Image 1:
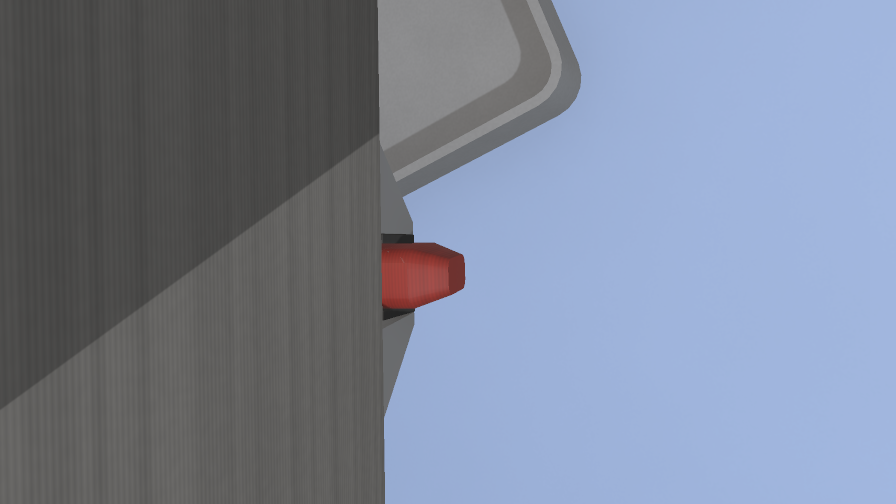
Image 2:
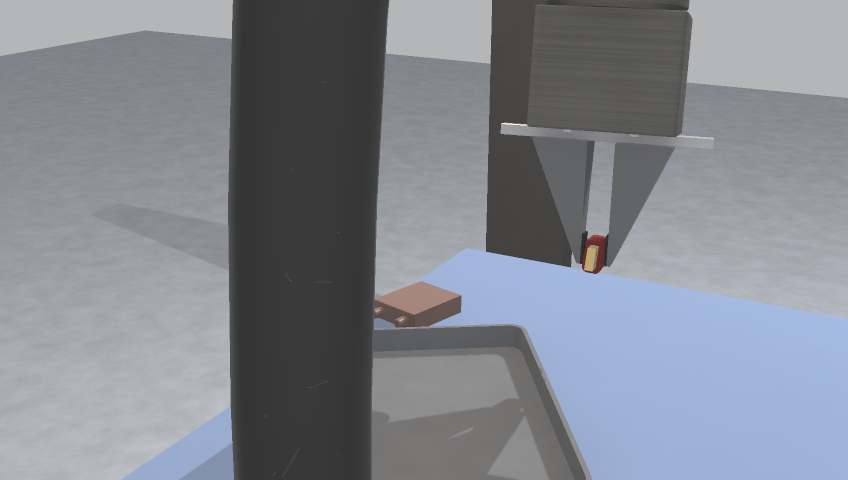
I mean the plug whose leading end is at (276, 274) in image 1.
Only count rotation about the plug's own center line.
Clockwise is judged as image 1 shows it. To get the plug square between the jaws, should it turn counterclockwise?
no
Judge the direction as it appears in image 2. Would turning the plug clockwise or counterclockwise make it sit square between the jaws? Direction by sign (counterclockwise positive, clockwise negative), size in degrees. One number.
4
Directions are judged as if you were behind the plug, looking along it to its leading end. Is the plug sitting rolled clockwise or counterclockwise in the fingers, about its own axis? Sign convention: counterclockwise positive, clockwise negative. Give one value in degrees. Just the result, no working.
4
